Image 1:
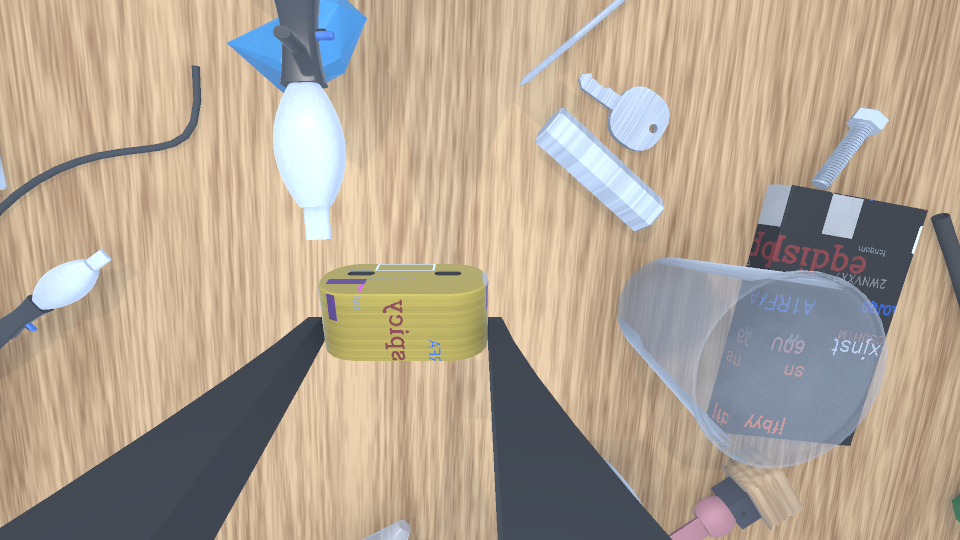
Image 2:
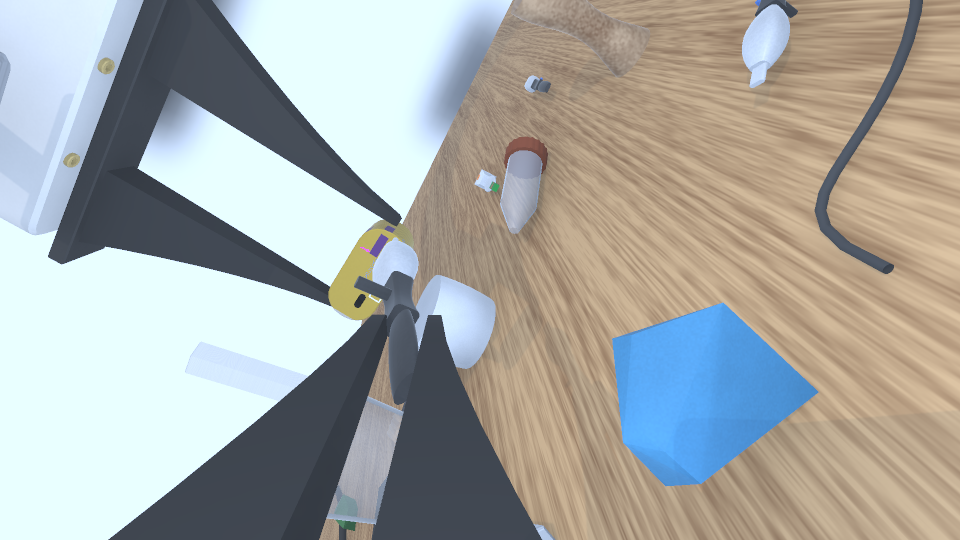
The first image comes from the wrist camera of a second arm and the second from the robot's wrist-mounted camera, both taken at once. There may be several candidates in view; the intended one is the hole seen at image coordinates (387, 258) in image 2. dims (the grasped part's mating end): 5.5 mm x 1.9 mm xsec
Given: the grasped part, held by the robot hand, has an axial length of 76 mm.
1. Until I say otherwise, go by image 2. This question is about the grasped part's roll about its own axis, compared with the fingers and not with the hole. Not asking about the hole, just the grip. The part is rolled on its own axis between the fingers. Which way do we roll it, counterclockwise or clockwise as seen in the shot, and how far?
Counterclockwise, 31°

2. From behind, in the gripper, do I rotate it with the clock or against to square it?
against

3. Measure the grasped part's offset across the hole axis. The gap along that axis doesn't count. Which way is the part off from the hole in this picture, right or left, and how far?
Right, 4 mm

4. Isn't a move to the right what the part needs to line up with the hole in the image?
No

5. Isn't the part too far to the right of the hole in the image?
Yes

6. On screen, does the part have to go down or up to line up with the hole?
Down

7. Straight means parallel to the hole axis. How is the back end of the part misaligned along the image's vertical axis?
Tilted down

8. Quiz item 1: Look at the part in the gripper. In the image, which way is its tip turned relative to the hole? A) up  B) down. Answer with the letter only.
A

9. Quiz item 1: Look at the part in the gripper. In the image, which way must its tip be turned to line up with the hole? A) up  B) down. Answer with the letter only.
B

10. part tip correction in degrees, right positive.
13

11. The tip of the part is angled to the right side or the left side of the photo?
It is angled to the left side.
